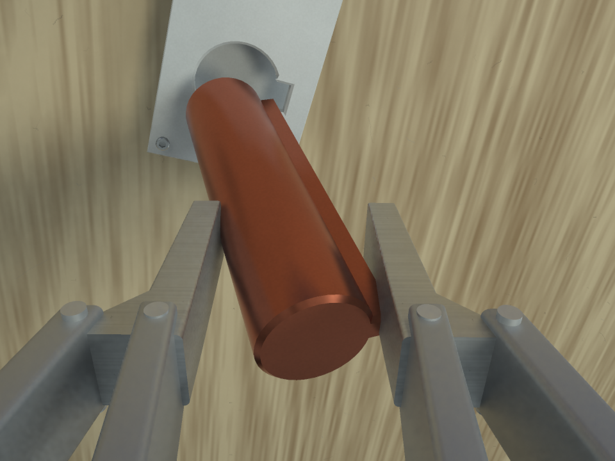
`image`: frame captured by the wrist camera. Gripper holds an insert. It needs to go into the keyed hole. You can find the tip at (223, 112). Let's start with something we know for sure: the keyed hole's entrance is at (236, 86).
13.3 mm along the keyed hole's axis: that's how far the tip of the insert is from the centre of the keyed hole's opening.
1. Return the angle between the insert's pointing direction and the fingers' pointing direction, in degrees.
20
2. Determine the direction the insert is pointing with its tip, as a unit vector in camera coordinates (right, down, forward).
[-0.29, -0.62, 0.73]
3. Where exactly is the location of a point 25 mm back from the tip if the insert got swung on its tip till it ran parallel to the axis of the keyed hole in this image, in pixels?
(224, 135)
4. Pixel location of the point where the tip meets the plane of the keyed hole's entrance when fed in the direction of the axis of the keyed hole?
(223, 101)
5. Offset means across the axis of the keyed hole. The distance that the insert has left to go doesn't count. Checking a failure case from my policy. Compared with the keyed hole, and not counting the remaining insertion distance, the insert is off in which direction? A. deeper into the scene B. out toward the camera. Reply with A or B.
A
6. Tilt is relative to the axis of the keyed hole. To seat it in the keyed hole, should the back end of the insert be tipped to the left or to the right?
left
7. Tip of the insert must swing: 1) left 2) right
2
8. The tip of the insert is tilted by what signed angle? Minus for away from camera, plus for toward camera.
+10°
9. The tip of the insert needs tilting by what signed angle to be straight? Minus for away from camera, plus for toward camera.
-10°
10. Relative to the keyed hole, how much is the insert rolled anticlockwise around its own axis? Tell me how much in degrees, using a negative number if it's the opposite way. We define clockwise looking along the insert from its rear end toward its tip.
+18
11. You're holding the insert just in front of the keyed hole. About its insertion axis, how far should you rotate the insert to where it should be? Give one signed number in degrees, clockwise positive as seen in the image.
+18°
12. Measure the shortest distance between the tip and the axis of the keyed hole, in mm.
7.8
